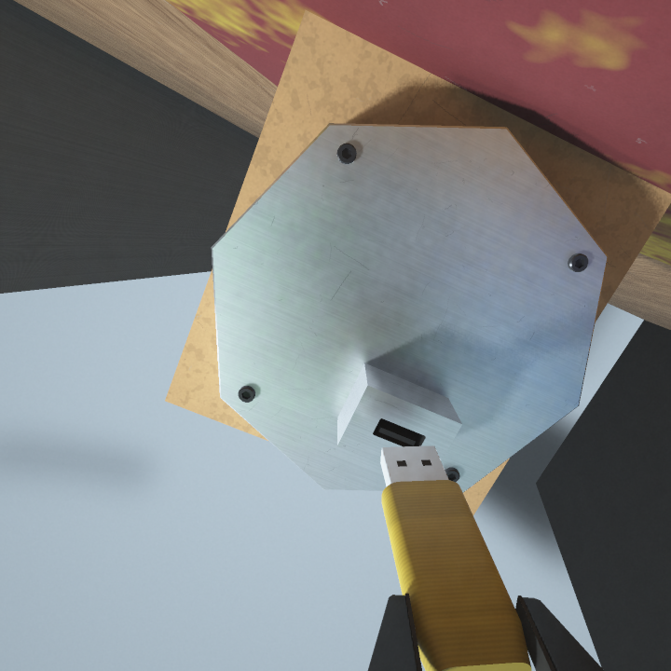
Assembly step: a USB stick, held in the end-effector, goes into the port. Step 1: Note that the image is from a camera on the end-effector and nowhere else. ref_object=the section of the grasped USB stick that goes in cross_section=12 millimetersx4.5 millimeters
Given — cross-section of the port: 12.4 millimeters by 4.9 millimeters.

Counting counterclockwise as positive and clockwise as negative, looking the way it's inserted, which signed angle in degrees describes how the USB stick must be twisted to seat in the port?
-23°

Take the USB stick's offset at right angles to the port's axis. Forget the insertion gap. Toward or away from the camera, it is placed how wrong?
Too much toward the camera

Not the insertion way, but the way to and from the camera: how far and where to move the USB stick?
0.9 mm farther from the camera

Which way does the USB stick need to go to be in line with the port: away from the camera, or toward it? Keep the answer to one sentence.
It needs to go away from the camera.

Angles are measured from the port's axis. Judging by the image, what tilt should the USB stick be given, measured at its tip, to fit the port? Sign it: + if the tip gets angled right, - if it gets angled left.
3°

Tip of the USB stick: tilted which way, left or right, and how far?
3° to the left

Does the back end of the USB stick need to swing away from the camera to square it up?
No

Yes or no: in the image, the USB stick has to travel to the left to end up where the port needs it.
Yes

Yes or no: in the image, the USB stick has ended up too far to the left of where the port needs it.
No

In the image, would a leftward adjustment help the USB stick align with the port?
Yes
